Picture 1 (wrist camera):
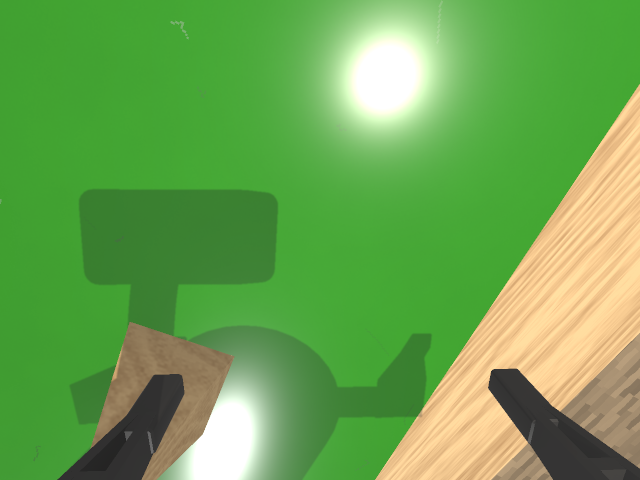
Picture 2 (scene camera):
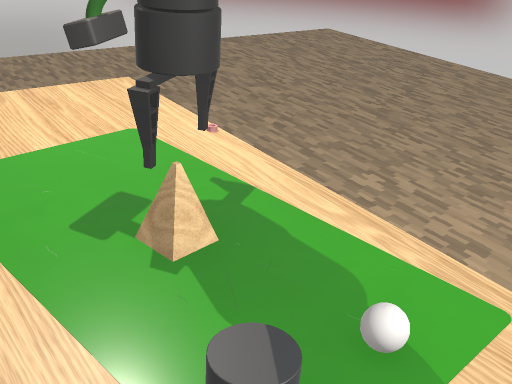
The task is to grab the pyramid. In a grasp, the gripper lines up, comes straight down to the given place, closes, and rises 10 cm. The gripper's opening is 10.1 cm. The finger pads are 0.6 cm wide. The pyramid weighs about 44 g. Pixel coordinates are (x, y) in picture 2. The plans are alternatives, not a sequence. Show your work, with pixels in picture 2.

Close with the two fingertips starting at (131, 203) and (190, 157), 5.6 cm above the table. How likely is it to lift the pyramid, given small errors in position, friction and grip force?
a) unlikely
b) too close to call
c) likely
Way in: clear.
The fingers overlap it by 0.1 cm from their tips.
They only catch its edge, so the first finger pushes it aside.
Answer: a

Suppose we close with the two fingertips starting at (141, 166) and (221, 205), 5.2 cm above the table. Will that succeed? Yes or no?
Way in: clear.
The fingers overlap it by 2.1 cm from their tips.
Width at the pads: 1.7 cm
Once gripped, the pads press on it about 20° from head-on.
Weight: about 44 g
Center of mass: (176, 218), 0.3 cm horizontally from the middle of where it's gripped
The pads can hold that.
Answer: Yes

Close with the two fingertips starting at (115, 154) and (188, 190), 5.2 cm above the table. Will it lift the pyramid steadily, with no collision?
Way in: clear.
The fingers overlap it by 2.1 cm from their tips.
Width at the pads: 1.8 cm
Once gripped, the pads press on it about 20° from head-on.
Weight: about 44 g
Center of mass: (176, 218), 0.2 cm horizontally from the middle of where it's gripped
The pads can hold that.
Answer: Yes

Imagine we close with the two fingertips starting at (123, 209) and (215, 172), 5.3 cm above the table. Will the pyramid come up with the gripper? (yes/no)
Way in: clear.
The fingers overlap it by 2.0 cm from their tips.
Width at the pads: 1.7 cm
Once gripped, the pads press on it about 20° from head-on.
Weight: about 44 g
Center of mass: (176, 218), 0.5 cm horizontally from the middle of where it's gripped
The pads can hold that.
Answer: yes

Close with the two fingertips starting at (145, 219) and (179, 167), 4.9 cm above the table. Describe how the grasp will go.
Way in: clear.
The fingers overlap it by 1.5 cm from their tips.
They meet a corner or a slope.
That's too steep for friction to hold.
Answer: It slips out as the fingers close.
